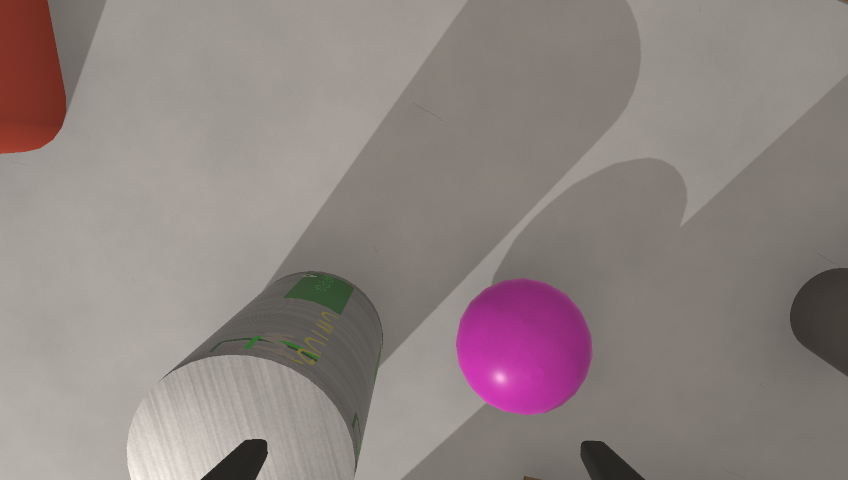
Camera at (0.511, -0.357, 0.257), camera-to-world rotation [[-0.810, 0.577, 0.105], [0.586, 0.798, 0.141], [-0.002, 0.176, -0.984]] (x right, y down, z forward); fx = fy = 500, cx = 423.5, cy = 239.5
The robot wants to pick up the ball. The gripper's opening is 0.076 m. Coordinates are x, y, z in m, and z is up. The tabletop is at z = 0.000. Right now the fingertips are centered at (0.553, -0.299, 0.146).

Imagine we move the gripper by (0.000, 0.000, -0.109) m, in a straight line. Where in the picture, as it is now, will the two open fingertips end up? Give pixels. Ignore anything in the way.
(341, 308) and (507, 309)

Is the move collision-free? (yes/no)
no

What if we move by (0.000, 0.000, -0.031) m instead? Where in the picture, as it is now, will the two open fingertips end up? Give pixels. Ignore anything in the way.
(299, 389) and (550, 390)
